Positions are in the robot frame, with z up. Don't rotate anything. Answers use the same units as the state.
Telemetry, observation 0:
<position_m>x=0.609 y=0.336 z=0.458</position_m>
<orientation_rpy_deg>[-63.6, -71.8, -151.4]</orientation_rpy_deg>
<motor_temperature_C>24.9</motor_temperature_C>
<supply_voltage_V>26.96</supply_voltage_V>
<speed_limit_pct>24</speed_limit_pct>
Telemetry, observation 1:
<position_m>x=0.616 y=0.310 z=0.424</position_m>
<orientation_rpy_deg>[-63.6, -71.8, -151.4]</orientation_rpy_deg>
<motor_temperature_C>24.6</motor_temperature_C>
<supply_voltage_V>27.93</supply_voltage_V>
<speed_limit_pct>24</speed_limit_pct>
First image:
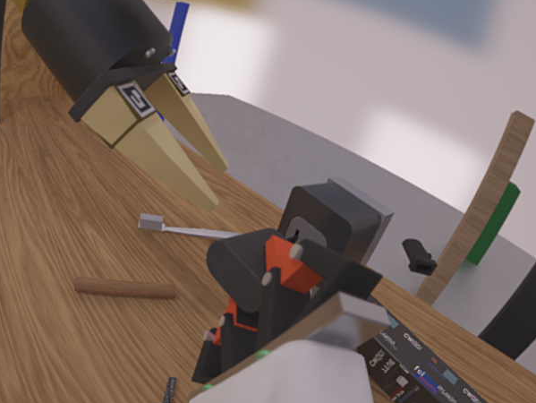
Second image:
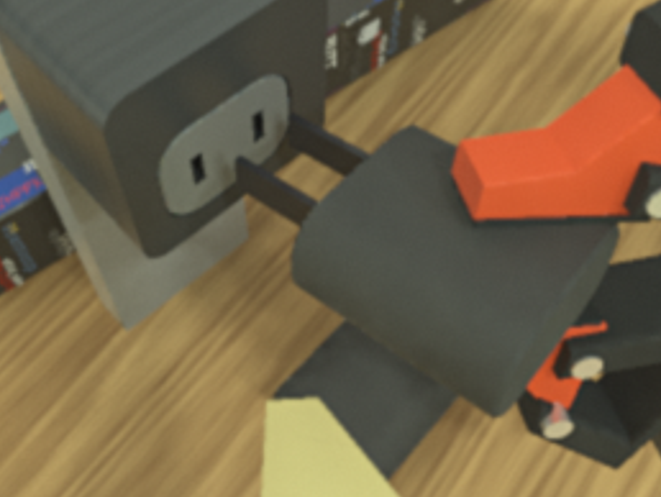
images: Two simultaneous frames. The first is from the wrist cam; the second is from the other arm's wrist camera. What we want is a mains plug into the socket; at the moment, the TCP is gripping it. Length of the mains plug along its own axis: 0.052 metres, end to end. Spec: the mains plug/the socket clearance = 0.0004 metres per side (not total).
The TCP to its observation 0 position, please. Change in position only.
x=-0.007 y=0.026 z=0.034
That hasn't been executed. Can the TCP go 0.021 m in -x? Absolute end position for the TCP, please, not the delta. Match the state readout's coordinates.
x=0.595 y=0.310 z=0.424
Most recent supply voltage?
27.93 V
